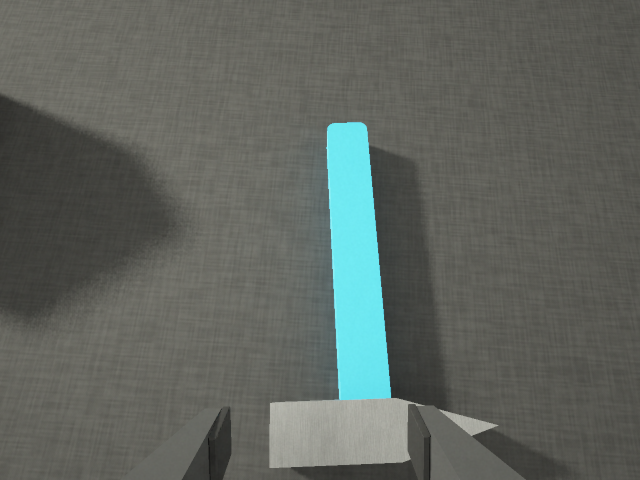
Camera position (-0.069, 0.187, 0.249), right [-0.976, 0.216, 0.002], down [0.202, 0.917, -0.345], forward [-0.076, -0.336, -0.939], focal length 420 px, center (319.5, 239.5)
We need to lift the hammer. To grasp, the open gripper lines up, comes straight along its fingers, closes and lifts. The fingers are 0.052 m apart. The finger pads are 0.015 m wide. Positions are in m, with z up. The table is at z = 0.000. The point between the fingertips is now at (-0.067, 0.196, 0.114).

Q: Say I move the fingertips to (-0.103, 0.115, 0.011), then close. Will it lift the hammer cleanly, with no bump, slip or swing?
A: No.

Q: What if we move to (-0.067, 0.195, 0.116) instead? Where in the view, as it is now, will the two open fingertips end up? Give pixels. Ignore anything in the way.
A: (229, 427) and (408, 425)

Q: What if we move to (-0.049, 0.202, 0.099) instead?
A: (185, 460) and (348, 457)

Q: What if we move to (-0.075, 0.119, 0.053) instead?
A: (248, 250) and (353, 249)

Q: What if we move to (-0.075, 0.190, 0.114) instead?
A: (254, 400) and (426, 398)

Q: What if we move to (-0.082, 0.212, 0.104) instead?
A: (292, 470) and (462, 468)

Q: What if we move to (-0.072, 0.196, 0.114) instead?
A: (246, 426) and (421, 423)

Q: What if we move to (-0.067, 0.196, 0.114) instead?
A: (231, 429) and (407, 427)
